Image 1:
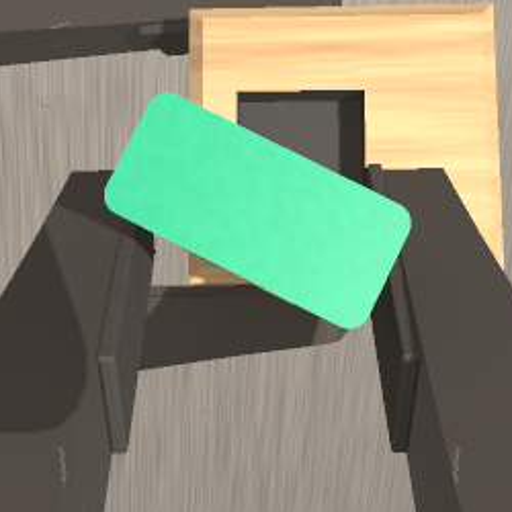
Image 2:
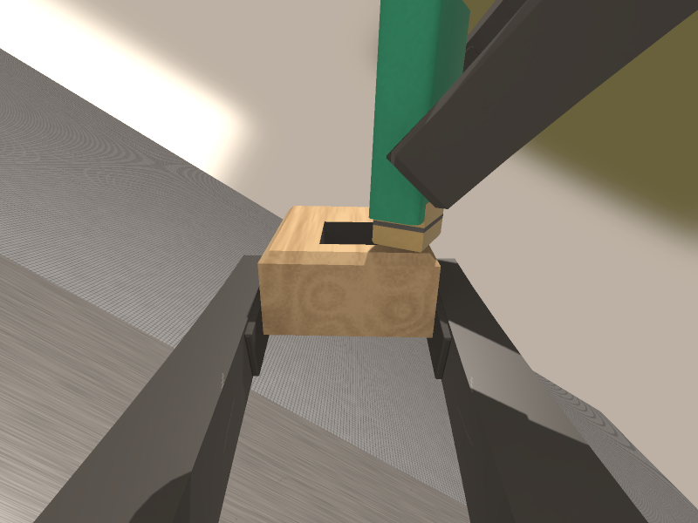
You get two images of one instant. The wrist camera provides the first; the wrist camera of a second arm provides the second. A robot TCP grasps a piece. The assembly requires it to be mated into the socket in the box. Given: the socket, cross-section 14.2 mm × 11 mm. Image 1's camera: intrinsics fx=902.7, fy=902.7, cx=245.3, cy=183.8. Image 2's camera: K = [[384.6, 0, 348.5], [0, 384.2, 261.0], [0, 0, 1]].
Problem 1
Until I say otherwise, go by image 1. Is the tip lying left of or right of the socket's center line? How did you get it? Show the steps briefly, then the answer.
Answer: Tip at (257, 238), socket at (300, 139)
Gap along the axis ≈ 0.4 mm
Pushed straight in, it lands at (257, 239)
Its miss has a component of 43.9 px left
Scale that way ≈ 9.12 px/mm
Offset = 43.9 / 9.12 = 4.8 mm
Final answer: Left
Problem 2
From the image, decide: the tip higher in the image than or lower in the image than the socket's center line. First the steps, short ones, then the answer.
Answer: Tip at (257, 238), socket at (300, 139)
Gap along the axis ≈ 0.4 mm
Pushed straight in, it lands at (257, 239)
Its miss has a component of 99.8 px down in the image
Scale that way ≈ 9.05 px/mm
Offset = 99.8 / 9.05 = 11.0 mm
Final answer: Lower
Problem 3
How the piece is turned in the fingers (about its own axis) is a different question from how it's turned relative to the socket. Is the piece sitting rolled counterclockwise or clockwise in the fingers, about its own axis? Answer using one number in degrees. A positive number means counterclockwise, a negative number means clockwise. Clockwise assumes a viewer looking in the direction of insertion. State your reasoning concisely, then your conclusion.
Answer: Across its tip, its midline runs from (208, 214) to (306, 263)
Square in the fingers, that would run from (203, 239) to (311, 238)
So it's rolled about 27° clockwise
Final answer: -27
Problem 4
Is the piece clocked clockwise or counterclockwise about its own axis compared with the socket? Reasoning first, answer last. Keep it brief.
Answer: Across its tip, its midline runs from (208, 214) to (306, 263)
Matched to the socket, that would run from (203, 239) to (311, 238)
So it's rolled about 27° clockwise
Final answer: Clockwise
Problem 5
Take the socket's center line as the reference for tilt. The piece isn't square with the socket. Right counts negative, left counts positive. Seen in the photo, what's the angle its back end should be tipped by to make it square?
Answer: 2°
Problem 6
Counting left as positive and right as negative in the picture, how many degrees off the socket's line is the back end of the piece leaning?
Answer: -2°
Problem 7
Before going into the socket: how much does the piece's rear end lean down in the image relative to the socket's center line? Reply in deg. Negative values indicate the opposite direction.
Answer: 1
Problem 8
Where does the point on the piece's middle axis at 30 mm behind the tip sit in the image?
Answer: (257, 218)
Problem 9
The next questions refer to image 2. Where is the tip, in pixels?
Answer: (407, 239)
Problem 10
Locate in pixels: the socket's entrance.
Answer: (349, 232)
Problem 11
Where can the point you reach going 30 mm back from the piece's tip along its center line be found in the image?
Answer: (424, 61)
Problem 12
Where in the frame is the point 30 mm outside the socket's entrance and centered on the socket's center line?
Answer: (352, 64)
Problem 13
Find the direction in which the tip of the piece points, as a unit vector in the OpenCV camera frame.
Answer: [-0.03, 0.93, 0.35]
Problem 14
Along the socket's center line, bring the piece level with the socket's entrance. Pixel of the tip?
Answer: (407, 241)
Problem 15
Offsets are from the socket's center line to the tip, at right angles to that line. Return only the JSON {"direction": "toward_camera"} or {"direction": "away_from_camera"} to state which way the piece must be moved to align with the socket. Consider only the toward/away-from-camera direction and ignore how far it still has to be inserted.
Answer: {"direction": "away_from_camera"}
